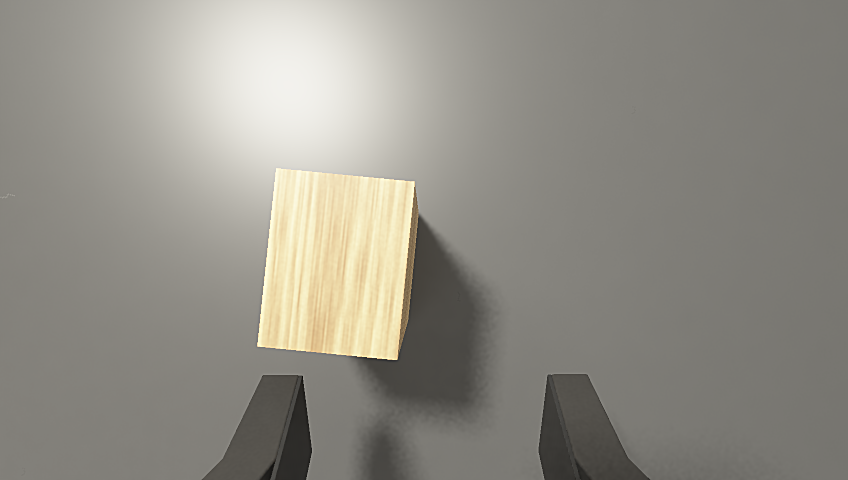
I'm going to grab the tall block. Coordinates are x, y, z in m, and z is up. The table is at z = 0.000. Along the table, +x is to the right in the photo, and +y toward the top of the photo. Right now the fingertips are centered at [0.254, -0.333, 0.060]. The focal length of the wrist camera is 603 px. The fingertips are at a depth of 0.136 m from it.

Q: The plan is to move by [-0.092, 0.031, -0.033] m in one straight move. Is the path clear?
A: No

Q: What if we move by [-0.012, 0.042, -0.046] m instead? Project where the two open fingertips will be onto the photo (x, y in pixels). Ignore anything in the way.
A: [298, 235] and [472, 235]

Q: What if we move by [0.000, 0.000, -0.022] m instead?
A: [324, 392] and [525, 392]
